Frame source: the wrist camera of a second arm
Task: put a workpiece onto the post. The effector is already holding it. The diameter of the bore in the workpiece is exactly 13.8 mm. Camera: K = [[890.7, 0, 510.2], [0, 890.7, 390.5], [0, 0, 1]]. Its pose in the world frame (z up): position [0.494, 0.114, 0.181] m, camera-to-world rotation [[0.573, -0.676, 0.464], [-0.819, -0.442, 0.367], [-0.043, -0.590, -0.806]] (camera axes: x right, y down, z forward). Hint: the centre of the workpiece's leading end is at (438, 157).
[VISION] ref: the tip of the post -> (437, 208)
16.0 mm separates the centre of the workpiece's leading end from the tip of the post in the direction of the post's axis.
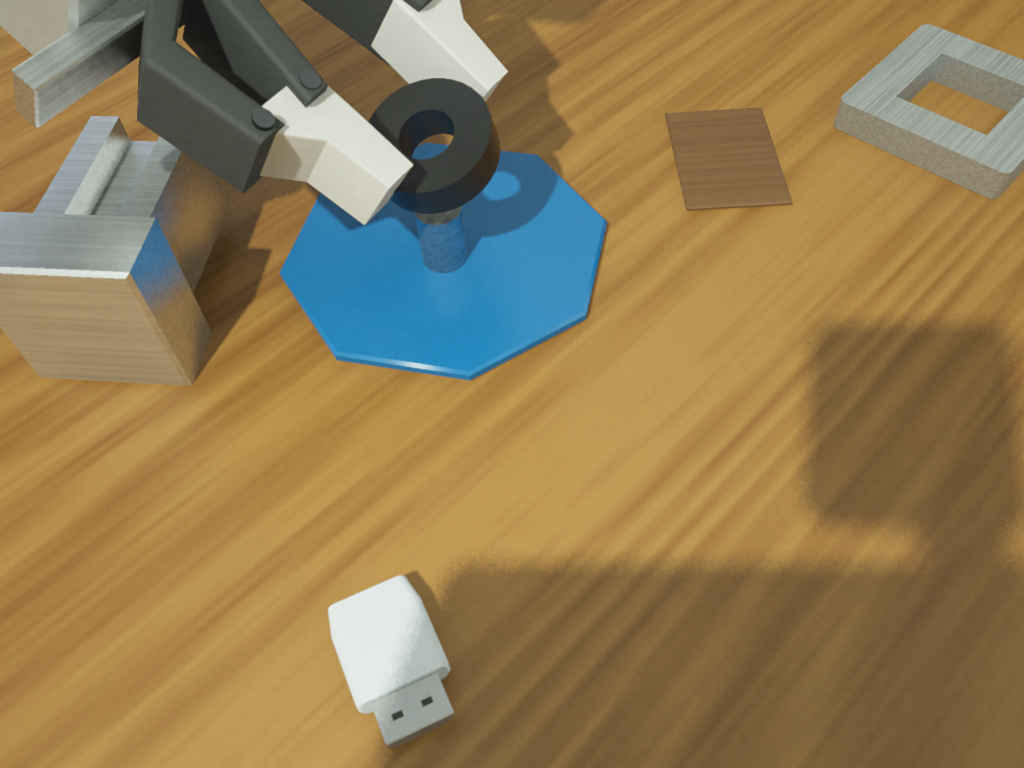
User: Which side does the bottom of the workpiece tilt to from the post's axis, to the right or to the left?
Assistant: Right
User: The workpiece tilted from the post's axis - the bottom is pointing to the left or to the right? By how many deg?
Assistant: Right, 12°
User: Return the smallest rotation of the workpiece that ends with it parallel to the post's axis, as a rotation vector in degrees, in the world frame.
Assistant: [-2, 19, 0]
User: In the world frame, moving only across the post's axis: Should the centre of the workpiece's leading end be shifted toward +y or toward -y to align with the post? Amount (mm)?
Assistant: +y, 1.1 mm
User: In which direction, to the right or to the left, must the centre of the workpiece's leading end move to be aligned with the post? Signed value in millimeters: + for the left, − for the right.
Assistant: +1.8
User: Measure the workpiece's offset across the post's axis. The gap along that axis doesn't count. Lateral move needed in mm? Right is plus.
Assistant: -1.8 mm
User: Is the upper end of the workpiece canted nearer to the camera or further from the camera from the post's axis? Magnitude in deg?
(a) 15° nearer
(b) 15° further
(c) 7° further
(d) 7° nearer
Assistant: a
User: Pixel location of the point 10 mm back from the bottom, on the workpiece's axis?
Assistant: (426, 134)
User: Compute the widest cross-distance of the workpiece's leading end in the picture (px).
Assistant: 128 px
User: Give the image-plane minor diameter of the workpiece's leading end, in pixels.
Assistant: 105 px
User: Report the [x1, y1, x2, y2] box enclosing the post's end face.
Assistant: [414, 192, 461, 225]
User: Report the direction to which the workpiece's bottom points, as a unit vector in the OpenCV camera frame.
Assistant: [0.21, 0.32, 0.92]
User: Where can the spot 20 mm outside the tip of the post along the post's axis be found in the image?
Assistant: (428, 146)
